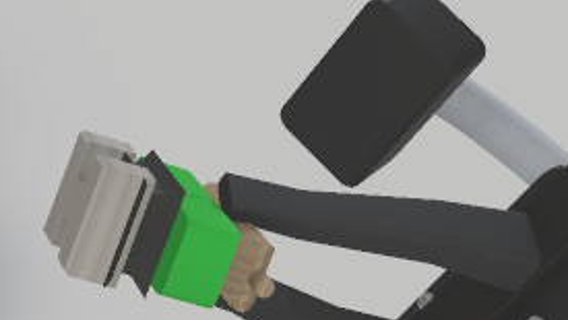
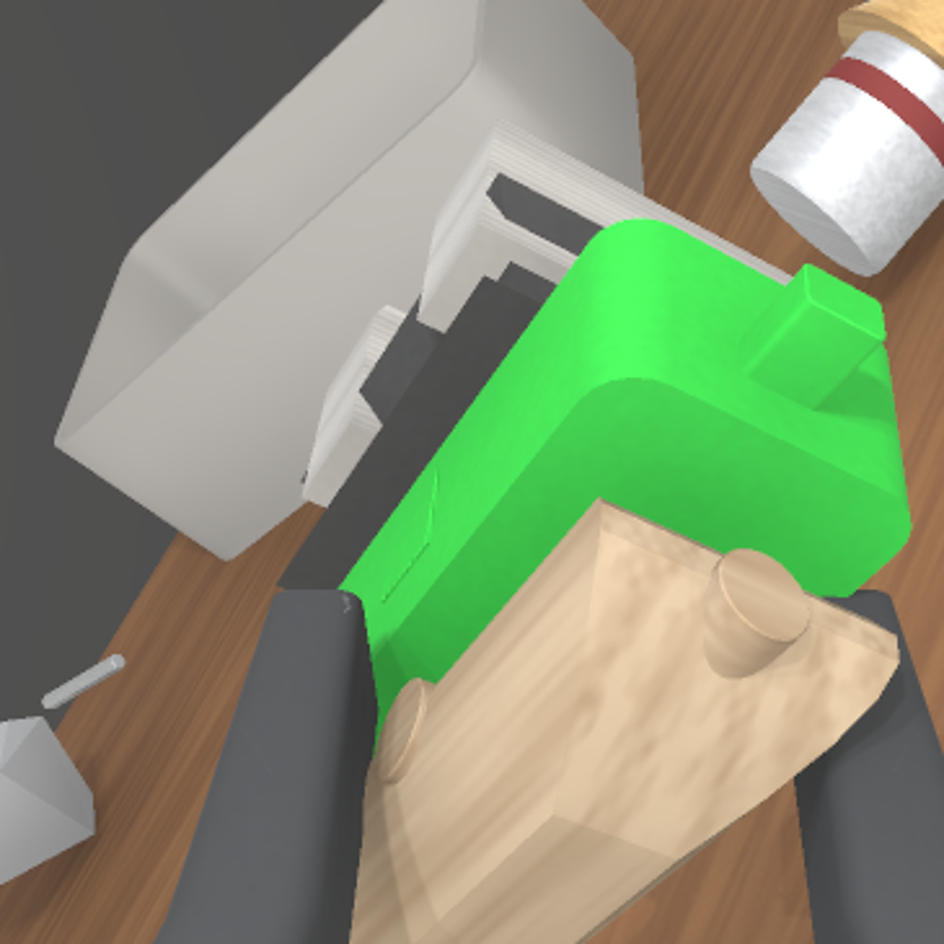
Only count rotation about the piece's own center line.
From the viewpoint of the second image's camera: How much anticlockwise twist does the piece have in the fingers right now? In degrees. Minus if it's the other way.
-31
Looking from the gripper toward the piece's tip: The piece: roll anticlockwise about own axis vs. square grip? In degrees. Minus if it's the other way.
-31
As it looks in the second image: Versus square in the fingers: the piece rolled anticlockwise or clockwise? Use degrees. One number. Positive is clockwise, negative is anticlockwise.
31
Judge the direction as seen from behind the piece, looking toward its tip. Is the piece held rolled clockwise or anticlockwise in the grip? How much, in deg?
31° clockwise
